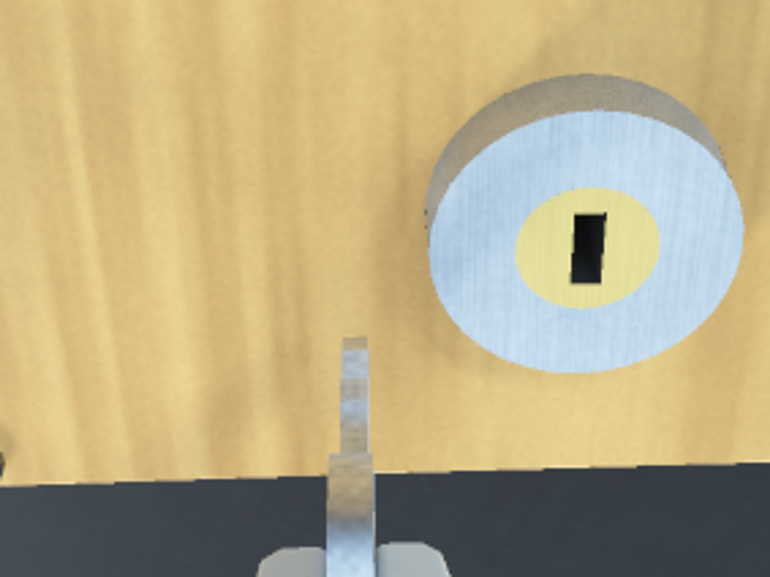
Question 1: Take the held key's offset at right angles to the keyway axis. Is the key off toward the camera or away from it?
away
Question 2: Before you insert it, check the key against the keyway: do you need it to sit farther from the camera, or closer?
Closer
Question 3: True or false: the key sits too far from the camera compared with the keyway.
True
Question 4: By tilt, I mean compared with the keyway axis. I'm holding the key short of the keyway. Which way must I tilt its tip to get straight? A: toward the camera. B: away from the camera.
A
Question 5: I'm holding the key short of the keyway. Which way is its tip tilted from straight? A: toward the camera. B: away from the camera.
B
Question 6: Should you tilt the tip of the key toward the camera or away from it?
toward
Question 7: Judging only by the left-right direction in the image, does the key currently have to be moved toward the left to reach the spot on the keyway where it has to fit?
No
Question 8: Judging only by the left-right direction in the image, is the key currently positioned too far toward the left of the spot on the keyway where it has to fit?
Yes
